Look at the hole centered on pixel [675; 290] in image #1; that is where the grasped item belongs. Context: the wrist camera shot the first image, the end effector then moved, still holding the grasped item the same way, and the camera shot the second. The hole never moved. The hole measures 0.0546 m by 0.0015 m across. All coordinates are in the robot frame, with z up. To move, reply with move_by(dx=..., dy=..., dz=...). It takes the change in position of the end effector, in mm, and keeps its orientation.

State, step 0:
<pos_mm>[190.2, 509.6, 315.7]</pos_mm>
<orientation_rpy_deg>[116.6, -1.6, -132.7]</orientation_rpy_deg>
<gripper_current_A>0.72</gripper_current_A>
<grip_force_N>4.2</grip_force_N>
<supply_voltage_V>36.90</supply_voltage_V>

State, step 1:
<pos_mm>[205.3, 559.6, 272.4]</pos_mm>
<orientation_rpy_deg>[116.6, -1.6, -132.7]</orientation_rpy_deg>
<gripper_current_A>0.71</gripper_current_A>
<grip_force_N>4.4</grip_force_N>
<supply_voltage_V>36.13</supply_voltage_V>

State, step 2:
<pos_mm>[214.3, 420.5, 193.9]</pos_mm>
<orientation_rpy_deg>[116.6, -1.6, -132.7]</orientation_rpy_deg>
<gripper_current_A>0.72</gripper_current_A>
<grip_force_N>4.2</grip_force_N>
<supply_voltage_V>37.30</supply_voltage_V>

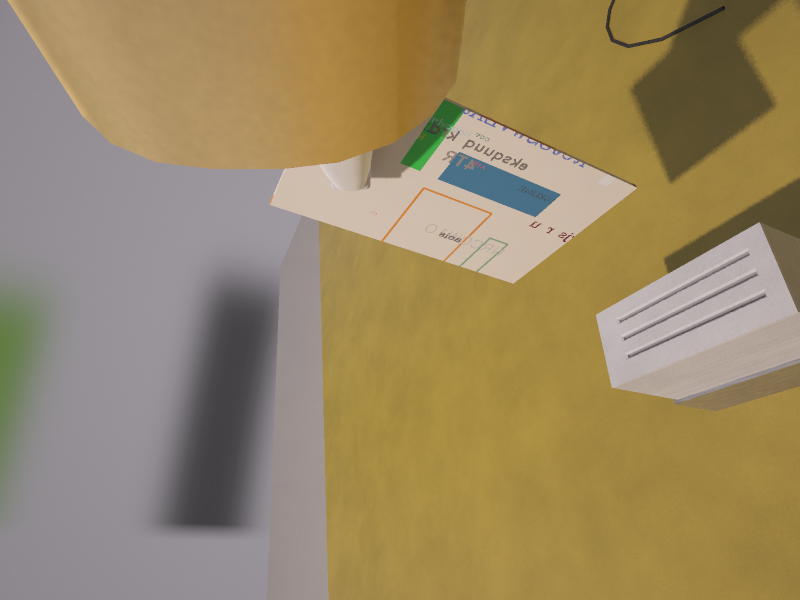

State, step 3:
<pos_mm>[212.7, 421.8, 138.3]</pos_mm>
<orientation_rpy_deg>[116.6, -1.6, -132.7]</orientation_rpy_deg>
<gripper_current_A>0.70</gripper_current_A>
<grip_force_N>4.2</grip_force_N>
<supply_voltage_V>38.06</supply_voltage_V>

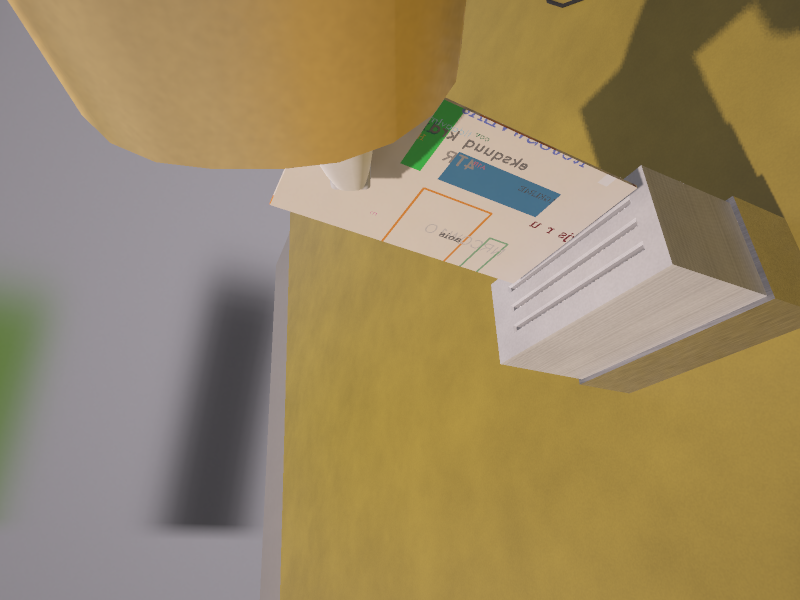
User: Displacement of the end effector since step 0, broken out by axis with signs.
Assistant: [22.5, -87.8, -177.4]

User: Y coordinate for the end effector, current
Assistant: 421.8

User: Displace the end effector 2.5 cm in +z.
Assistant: move_by(dx=0.0, dy=0.0, dz=25.0)
